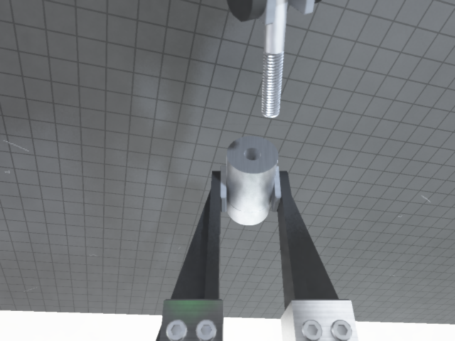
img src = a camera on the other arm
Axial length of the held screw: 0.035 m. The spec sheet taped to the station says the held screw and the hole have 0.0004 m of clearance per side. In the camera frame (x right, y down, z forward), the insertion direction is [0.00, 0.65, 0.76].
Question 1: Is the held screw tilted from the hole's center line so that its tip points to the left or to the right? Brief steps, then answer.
Tip at (270, 112)
20 mm back along its center line: (274, 42)
If it were straight, that would be at (278, 46)
The difference has a component of 5.1 px to the left
At about 4.27 px/mm, that's 5.1 / 4.27 = 1.2 mm
Its back end leans asin(1.2 / 20) = 3° that way, so its tip points to the right
Answer: Right

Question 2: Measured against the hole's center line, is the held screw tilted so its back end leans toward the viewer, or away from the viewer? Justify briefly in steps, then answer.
If it were straight, the held screw would be seen about 50° from end-on
It's seen about 55° from end-on
Its back end leans 55 - 50 = 5° away from the viewer, so its tip points toward the viewer
Answer: Away

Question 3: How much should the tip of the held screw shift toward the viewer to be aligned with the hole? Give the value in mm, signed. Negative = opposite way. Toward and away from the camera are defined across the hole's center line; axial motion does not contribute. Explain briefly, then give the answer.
Tip at (270, 112), hole at (252, 153)
Gap along the axis ≈ 24.1 mm
Pushed straight in, it lands at (263, 169)
Its miss has a component of 14.1 px toward the viewer
Scale that way ≈ 2.19 px/mm
Offset = 14.1 / 2.19 = 6.4 mm
Answer: -6.4
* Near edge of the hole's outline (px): (251, 160)
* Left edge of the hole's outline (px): (244, 153)
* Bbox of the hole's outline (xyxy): [244, 147, 260, 160]
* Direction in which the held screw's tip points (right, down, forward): [0.04, 0.71, 0.70]
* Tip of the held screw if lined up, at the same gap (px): (257, 97)
